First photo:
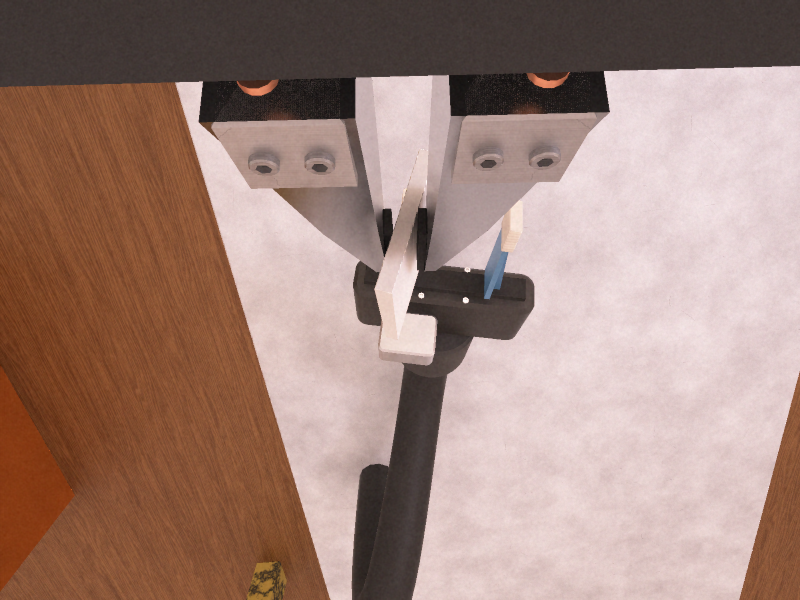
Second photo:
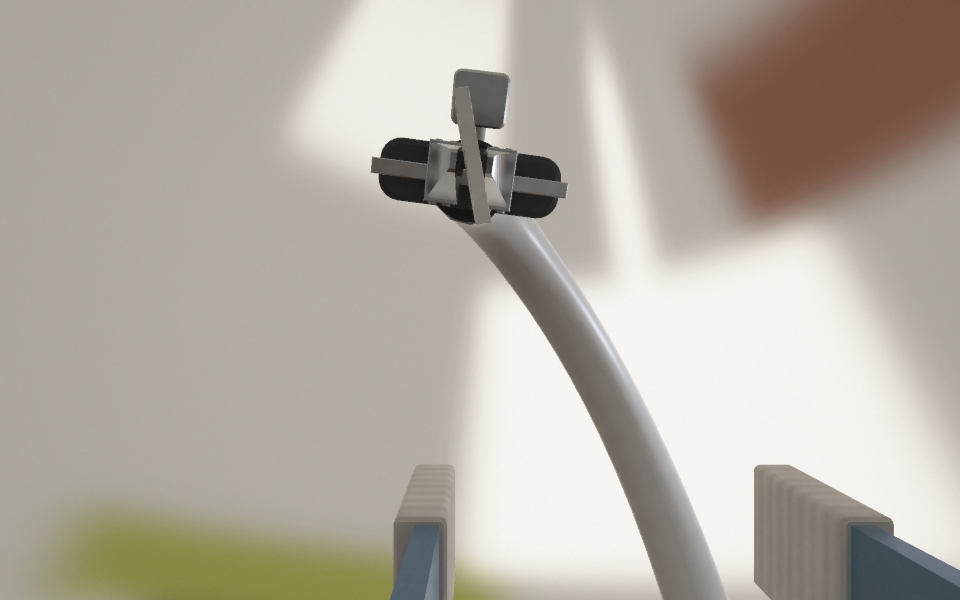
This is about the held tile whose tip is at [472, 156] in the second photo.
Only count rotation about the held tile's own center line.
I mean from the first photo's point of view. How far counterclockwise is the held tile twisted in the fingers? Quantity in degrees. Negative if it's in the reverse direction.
-17
